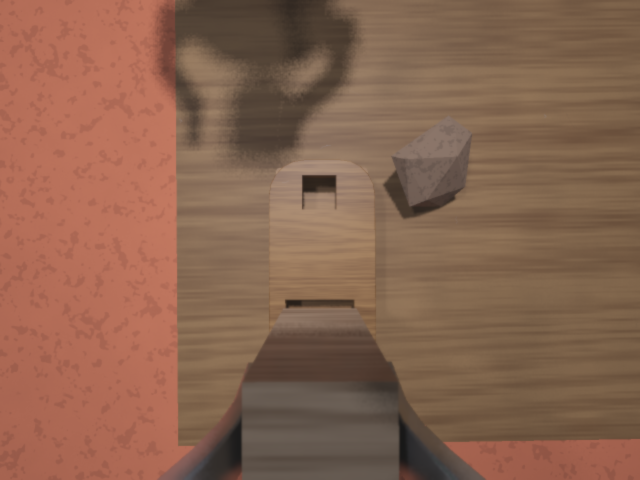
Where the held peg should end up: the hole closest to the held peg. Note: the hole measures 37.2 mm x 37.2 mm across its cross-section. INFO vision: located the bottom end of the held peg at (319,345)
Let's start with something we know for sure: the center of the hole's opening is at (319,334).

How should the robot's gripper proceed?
It's lined up and straight, so push it straight in.
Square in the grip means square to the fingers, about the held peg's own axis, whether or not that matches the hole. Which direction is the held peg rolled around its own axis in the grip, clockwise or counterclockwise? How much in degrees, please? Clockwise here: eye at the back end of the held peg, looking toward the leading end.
0°
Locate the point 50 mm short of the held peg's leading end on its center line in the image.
(320,403)
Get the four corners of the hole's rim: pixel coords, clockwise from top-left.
(285,299), (354,299), (354,368), (285,369)
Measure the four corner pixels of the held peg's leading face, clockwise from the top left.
(283,308), (356,308), (356,381), (283,382)
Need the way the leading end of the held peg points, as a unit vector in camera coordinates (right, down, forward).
[0.00, 0.01, 1.00]
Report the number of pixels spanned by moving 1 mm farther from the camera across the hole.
1.9
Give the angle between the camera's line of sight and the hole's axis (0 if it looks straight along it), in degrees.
18°
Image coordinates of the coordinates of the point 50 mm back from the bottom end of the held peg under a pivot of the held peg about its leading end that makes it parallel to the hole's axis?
(320,403)
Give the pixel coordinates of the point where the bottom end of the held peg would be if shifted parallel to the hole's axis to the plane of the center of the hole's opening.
(319,334)
